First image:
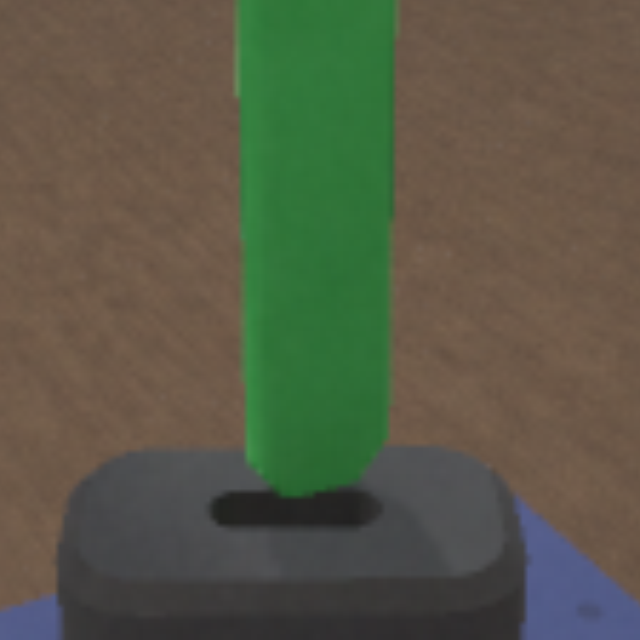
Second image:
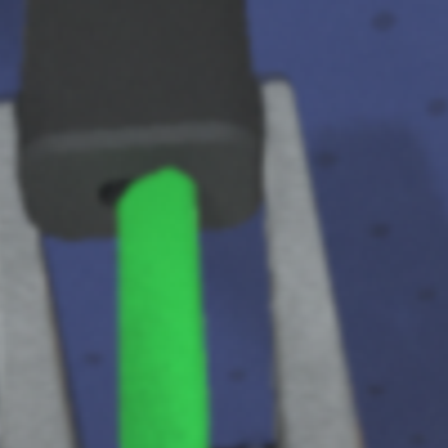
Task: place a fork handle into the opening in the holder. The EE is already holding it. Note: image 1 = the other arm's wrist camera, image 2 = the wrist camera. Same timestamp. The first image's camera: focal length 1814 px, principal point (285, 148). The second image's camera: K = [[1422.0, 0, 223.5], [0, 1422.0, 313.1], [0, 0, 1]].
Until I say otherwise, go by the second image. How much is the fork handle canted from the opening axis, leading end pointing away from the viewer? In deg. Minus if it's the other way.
0

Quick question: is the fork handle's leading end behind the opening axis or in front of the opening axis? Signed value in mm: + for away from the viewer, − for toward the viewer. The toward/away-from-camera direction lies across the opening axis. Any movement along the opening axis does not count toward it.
-3.2

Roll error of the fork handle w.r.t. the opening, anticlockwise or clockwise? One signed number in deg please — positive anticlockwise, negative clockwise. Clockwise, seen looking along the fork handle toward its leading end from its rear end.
24

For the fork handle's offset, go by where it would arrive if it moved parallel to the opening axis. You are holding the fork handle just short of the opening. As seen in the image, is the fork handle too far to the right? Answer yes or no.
Yes

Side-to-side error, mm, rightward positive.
2.0 mm
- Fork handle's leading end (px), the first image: (318, 482)
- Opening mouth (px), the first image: (294, 509)
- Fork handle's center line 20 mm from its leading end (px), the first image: (318, 285)
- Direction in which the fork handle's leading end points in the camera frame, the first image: [0.01, 0.92, 0.38]
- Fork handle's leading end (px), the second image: (155, 180)
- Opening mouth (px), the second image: (143, 192)
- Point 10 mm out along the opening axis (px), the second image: (145, 234)
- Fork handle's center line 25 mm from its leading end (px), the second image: (159, 292)
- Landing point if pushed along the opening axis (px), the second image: (155, 177)
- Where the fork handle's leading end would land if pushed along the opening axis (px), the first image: (318, 489)
